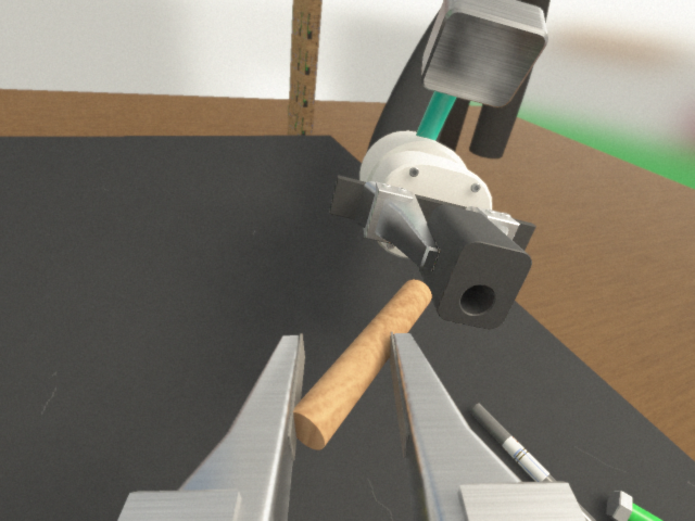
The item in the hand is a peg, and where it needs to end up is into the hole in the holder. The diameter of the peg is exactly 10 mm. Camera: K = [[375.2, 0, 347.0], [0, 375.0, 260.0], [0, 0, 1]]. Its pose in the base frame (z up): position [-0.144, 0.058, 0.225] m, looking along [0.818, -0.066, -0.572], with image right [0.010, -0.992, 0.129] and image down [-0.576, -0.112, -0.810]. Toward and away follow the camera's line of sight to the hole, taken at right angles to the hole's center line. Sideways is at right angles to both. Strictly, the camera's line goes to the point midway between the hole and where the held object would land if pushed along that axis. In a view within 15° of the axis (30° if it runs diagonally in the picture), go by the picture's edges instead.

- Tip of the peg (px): (416, 293)
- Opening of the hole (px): (477, 300)
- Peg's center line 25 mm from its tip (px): (381, 336)
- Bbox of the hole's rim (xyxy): [460, 285, 494, 314]
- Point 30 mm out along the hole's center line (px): (513, 355)
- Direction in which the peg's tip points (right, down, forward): [0.53, -0.42, 0.73]
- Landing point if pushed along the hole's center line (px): (413, 284)
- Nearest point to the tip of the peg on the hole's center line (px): (483, 309)
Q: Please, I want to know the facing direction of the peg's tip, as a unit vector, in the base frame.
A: [0.85, -0.53, -0.01]
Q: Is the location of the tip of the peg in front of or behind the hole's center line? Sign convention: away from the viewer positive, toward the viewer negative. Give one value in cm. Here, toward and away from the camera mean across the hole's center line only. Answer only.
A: -1.7
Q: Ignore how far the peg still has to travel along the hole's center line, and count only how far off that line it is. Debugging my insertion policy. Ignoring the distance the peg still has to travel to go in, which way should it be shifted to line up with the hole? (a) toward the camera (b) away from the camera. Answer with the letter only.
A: b
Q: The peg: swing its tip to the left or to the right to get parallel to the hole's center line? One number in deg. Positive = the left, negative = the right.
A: +31
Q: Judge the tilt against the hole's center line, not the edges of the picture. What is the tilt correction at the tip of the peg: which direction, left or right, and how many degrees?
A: Left, 31°
